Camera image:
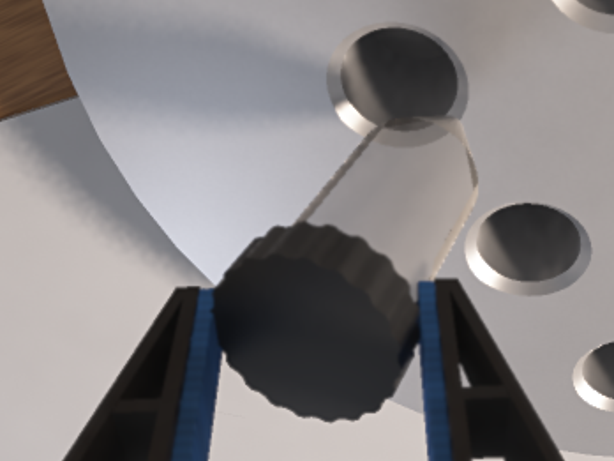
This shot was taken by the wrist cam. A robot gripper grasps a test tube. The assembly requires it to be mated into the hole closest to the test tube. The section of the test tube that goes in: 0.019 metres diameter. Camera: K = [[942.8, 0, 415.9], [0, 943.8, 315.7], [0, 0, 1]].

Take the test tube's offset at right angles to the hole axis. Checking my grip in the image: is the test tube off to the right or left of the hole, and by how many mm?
Right, 9.8 mm

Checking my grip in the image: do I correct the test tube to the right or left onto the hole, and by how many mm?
Left, 9.8 mm

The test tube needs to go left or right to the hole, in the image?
Left

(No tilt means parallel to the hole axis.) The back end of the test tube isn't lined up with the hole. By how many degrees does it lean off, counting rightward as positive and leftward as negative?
-12°

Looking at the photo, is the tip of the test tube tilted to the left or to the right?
To the right.

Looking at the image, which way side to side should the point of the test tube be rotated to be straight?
Left

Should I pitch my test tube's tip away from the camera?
No.
